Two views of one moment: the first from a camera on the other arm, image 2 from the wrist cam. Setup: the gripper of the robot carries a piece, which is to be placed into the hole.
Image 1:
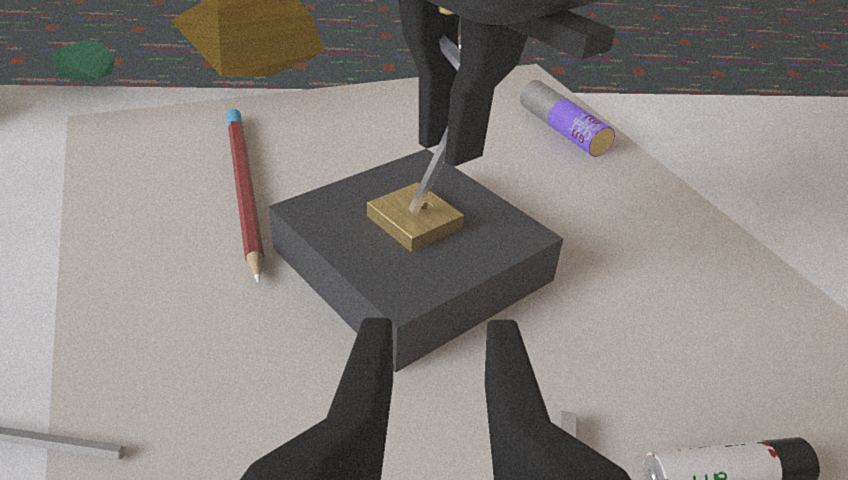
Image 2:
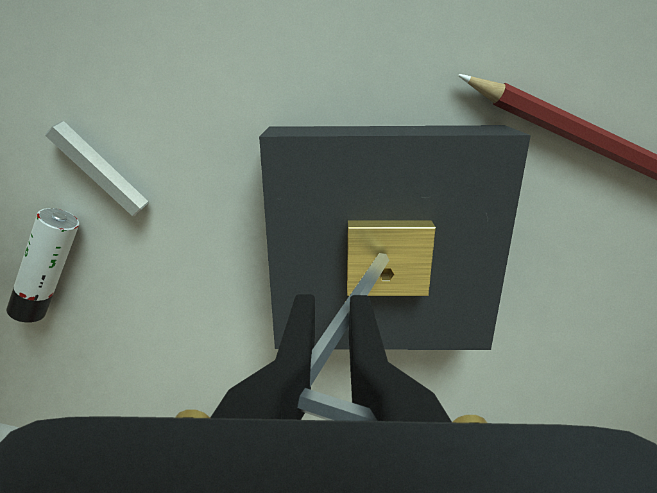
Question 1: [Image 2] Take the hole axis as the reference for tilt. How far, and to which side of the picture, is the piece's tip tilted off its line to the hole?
22° to the right
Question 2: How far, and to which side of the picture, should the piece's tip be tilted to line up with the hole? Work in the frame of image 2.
22° to the left
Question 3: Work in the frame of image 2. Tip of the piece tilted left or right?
Right
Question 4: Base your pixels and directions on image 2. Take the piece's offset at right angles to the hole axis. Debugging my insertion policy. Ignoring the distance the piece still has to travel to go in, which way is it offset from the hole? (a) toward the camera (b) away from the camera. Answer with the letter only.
a
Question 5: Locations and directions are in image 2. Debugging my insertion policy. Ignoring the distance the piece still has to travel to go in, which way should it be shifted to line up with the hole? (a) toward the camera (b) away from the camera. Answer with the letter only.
b
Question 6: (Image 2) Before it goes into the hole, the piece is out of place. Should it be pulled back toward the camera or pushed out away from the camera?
Pushed out
